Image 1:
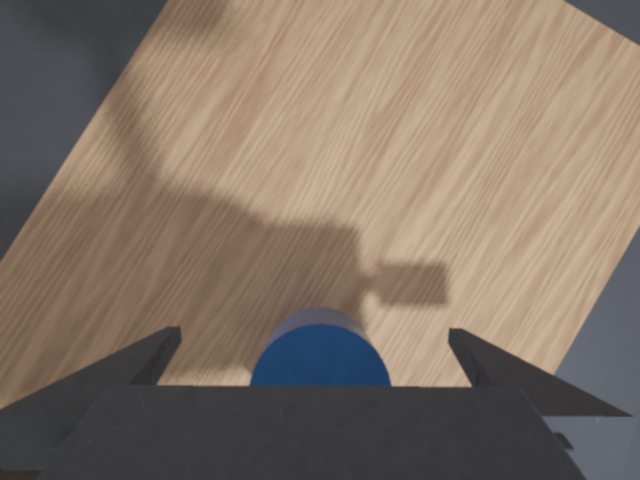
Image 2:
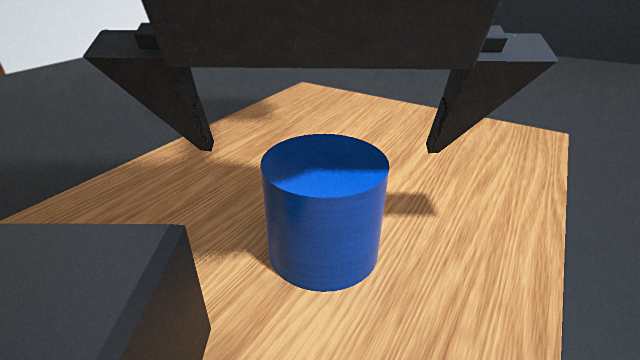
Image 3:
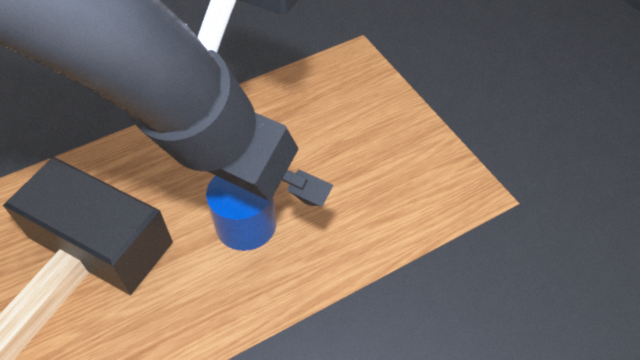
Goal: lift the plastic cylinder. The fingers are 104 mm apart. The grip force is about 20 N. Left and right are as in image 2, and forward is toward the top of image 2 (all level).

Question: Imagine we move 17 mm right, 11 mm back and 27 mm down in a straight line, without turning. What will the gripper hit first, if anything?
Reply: Nothing
